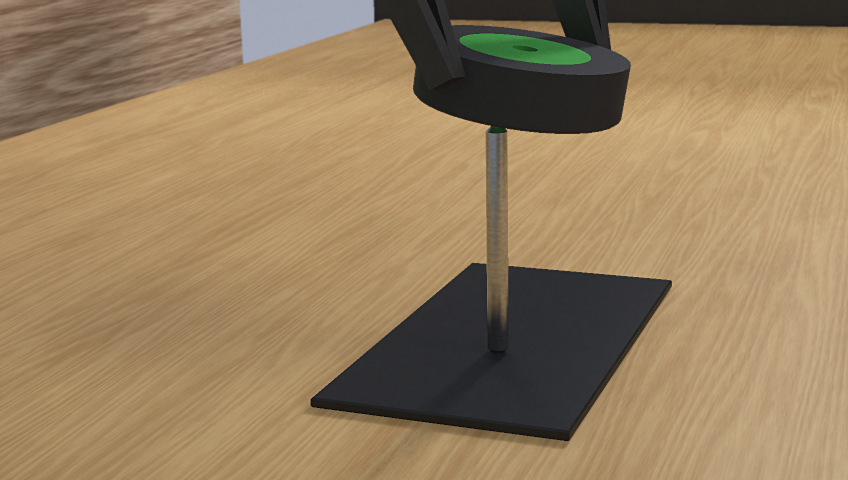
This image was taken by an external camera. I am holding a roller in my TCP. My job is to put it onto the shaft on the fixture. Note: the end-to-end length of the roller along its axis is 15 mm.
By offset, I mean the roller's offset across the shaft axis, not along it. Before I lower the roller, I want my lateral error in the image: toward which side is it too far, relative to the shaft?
The right.

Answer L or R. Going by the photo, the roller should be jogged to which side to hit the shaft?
L

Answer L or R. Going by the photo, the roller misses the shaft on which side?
R

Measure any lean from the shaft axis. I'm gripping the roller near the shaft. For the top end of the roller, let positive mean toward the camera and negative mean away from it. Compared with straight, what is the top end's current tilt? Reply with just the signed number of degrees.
3

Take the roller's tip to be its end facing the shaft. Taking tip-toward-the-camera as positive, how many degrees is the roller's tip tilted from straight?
-3 degrees

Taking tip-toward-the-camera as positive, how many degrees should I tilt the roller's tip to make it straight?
3 degrees

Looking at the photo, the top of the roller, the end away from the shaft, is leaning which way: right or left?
right

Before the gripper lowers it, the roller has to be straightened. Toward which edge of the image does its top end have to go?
Left

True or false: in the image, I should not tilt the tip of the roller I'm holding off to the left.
True

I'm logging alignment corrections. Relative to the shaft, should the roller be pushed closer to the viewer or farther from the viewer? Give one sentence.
It should be pushed farther from the viewer.

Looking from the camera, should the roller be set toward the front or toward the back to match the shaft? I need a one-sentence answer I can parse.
It should be set toward the back.
